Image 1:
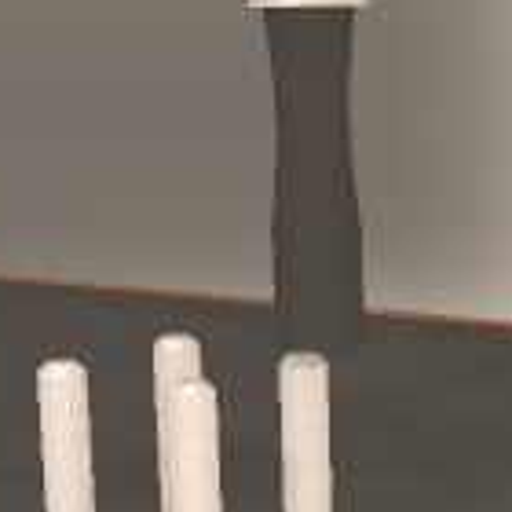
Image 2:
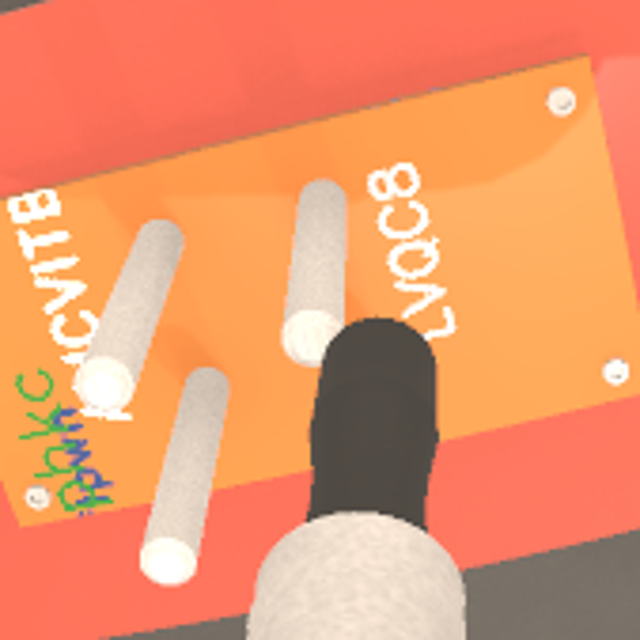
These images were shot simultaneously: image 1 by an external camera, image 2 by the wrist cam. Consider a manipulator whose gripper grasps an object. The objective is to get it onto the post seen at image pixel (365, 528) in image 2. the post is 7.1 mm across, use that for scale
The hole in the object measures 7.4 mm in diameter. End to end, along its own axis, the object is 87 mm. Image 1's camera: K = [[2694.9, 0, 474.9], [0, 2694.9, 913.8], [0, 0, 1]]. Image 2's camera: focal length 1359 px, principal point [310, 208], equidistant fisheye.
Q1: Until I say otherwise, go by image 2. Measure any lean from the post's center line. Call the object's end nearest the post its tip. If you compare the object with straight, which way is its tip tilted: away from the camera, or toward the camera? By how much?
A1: Away from the camera, 2 degrees
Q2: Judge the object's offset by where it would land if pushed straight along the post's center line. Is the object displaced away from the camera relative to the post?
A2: No
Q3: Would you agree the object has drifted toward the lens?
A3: Yes
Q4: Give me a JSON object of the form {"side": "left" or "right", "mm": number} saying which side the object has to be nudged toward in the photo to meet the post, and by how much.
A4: {"side": "left", "mm": 2.0}
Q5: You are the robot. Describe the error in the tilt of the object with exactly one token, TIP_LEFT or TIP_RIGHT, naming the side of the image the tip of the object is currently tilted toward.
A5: TIP_RIGHT
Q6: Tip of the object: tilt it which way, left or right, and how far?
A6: 3° to the left
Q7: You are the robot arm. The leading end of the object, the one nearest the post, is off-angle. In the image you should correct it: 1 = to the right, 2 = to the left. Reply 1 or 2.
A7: 2
